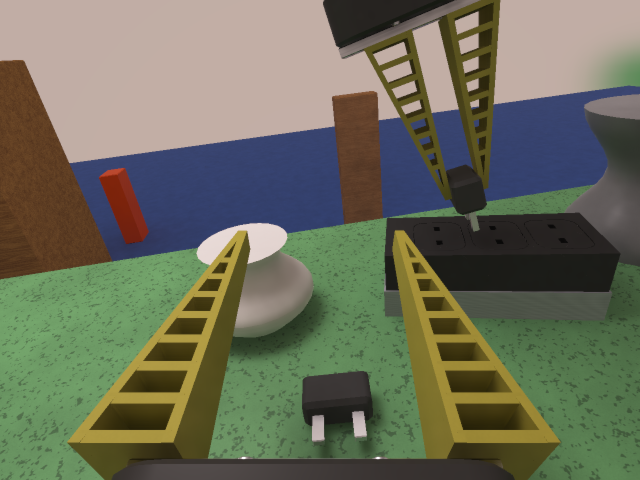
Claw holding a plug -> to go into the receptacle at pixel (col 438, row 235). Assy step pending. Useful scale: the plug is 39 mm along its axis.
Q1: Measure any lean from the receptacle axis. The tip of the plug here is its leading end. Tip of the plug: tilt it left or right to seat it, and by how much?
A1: Left by 15°
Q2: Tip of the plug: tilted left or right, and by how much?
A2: Right by 15°
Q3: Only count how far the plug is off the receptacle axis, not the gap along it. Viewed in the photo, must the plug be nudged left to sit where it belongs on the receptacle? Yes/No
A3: Yes
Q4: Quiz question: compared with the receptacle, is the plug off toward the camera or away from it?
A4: Toward it
